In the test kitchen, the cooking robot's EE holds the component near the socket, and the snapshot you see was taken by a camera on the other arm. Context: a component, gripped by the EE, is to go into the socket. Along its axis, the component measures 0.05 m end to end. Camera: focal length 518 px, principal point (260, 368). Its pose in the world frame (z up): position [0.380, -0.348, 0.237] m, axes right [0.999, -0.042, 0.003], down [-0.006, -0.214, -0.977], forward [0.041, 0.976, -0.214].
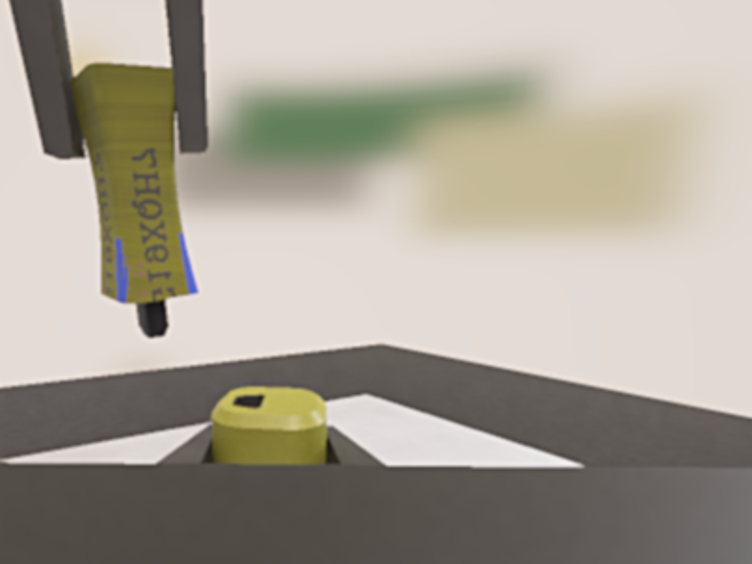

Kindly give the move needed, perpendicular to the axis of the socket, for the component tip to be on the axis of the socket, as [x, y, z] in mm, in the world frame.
[20.4, -9.7, -0.3]

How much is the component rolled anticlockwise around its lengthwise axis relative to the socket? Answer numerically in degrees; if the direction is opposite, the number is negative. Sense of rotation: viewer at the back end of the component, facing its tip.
39

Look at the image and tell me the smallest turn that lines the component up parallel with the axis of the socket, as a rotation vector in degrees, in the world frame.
[-3, 3, 0]

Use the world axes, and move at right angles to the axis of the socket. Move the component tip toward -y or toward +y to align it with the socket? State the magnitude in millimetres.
10 mm -y

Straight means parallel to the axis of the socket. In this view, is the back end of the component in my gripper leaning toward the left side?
Yes

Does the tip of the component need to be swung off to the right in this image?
No.

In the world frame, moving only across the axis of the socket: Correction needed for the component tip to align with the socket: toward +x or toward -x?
+x

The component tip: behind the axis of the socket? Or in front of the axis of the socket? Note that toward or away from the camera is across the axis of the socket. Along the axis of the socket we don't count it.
Behind

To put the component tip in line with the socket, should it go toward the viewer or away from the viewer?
Toward

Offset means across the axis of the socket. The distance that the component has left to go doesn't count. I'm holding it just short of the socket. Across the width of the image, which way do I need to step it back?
To the right.

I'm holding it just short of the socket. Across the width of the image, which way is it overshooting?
To the left.
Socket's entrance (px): (248, 400)
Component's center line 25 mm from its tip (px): (138, 216)
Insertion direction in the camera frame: [0.00, 0.97, 0.26]
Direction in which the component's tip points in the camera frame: [0.06, 0.95, 0.31]
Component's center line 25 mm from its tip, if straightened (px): (146, 216)
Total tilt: 4°
